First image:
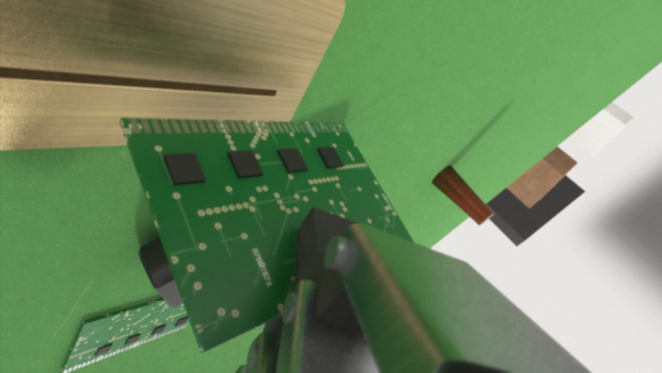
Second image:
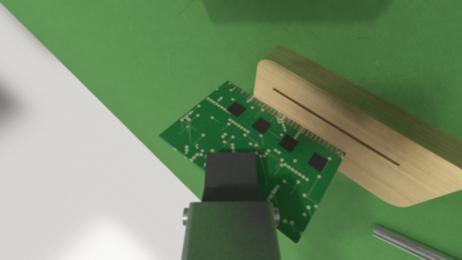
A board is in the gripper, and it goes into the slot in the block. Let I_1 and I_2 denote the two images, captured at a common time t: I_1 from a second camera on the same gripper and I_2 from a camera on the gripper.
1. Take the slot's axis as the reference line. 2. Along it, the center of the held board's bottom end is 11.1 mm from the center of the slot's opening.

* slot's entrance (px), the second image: (330, 124)
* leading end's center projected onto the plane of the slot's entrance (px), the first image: (238, 96)
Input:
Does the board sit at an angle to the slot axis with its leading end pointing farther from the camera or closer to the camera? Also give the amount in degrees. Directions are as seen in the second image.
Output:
11° farther
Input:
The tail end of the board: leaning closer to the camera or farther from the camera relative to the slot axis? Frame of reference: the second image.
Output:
closer
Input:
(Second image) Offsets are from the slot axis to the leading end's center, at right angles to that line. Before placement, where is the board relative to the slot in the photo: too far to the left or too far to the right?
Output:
It's too far to the left.
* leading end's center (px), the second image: (281, 114)
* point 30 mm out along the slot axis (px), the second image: (296, 171)
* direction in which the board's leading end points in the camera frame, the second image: [0.60, -0.59, 0.54]
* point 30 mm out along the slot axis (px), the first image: (224, 177)
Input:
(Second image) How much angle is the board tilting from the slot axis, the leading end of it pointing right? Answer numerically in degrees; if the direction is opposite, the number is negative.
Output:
0
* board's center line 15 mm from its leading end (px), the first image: (282, 169)
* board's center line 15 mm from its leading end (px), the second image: (265, 133)
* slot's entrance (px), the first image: (164, 85)
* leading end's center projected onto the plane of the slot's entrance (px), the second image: (294, 99)
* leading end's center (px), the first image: (258, 122)
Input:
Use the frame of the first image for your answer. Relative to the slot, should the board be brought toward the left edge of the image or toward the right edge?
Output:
It should be brought toward the left edge.
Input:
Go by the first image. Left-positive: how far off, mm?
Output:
-13.3 mm
